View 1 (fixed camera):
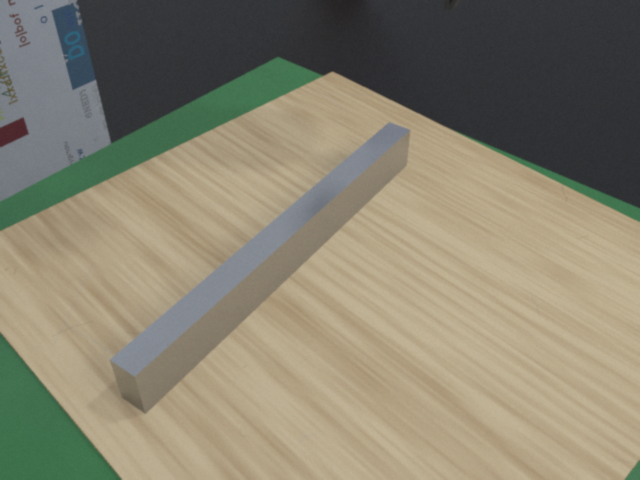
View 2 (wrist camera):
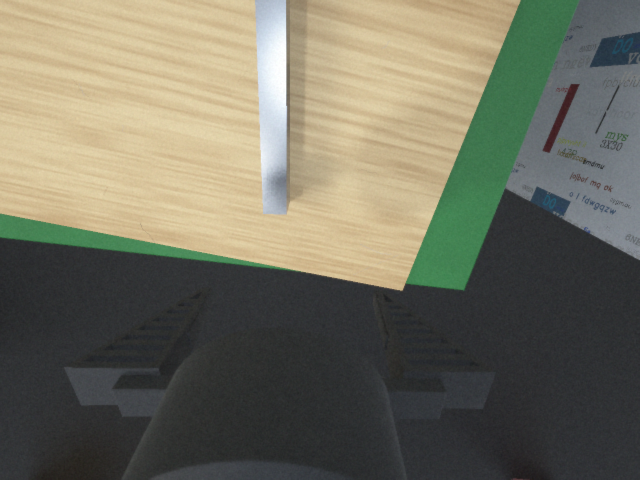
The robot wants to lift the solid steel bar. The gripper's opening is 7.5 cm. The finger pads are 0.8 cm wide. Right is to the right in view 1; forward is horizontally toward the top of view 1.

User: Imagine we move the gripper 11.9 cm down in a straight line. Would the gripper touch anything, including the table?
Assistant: Yes
